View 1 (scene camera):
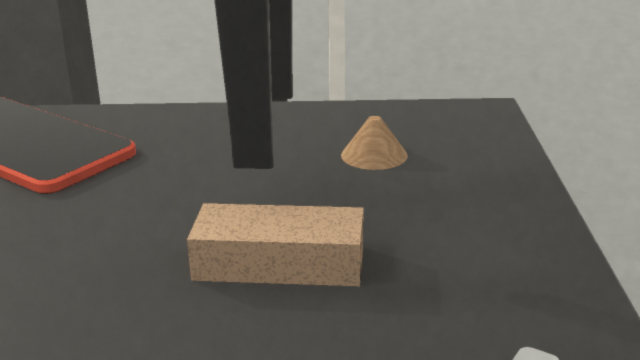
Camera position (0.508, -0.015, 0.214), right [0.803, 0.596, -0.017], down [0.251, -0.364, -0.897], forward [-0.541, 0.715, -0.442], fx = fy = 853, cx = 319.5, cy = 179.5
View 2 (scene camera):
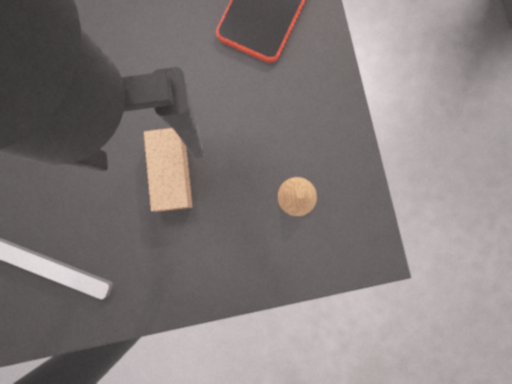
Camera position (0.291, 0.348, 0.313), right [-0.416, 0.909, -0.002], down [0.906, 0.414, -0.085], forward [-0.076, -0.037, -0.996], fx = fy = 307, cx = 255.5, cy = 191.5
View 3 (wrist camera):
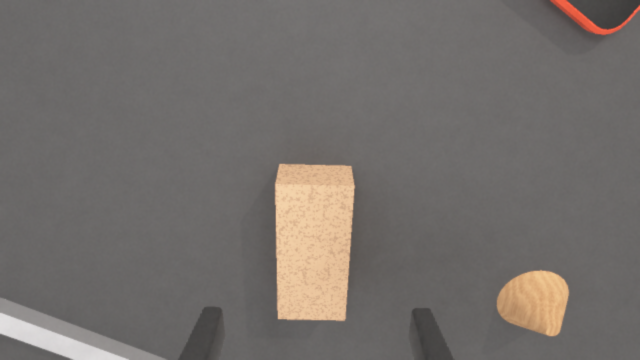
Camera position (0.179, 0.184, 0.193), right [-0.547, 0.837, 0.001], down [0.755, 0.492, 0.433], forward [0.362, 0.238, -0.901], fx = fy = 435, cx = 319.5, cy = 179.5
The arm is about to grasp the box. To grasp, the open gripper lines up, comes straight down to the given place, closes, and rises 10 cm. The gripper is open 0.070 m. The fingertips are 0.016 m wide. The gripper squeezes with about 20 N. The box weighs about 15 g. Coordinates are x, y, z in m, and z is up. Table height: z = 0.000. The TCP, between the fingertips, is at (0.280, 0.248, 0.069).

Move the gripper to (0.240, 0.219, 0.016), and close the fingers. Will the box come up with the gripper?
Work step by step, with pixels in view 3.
Open fingertips: (230, 150) and (390, 151)
Their height above the table: 0.016 m
Way in: clear.
Between the pads: nothing. They close 0.005 m to the side of it.
Answer: No
